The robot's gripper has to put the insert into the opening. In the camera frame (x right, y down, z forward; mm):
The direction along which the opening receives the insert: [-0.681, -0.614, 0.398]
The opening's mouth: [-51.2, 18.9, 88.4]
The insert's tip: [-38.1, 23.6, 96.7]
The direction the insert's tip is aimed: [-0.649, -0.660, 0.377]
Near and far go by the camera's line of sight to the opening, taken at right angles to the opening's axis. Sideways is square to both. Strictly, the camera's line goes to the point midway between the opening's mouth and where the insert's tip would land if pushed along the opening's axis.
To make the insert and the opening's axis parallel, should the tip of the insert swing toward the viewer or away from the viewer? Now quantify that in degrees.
Away, 3 degrees
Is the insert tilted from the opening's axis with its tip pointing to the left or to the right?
Right
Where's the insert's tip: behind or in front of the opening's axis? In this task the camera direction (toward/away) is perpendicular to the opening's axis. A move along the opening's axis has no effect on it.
Behind
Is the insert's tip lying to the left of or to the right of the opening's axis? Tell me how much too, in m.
Right, 0.0111 m
